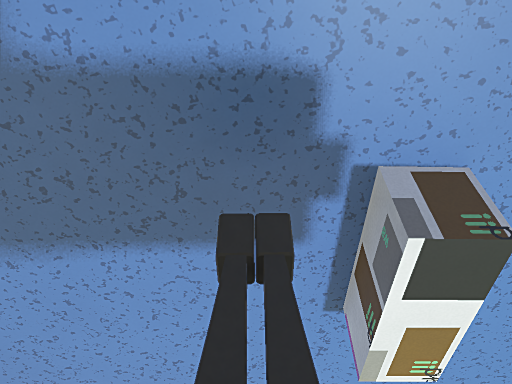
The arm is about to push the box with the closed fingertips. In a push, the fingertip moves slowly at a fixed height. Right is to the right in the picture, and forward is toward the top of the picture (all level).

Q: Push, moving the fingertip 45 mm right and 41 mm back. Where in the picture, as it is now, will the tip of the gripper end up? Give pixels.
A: (394, 320)

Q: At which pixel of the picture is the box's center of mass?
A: (409, 281)

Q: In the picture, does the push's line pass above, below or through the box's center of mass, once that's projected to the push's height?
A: Below it

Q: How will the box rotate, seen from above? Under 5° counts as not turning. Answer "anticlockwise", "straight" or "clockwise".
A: anticlockwise

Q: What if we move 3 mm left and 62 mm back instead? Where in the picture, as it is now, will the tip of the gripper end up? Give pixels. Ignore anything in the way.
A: (246, 357)

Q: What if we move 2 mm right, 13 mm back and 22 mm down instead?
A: (261, 210)
